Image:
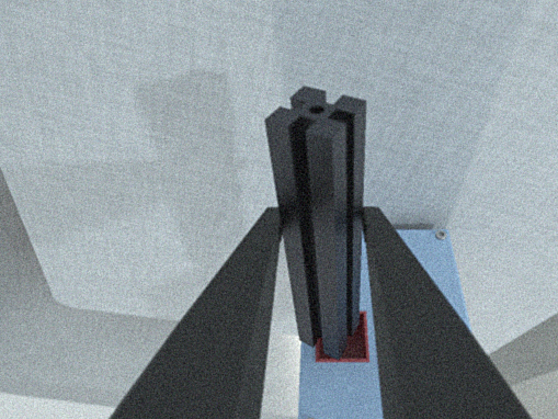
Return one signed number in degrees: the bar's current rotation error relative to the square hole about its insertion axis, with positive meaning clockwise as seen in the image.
29
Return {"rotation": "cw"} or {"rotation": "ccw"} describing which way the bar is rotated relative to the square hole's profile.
{"rotation": "cw"}
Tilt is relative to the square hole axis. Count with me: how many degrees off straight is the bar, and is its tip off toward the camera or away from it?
7 degrees, toward the camera.
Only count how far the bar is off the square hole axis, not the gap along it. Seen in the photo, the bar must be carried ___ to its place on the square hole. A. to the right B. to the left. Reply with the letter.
A
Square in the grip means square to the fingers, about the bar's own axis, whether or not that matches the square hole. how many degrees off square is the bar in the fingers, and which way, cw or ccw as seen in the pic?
29° cw
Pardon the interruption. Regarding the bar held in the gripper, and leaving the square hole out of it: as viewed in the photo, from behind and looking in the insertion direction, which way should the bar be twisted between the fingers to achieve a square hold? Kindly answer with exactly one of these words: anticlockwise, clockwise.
anticlockwise
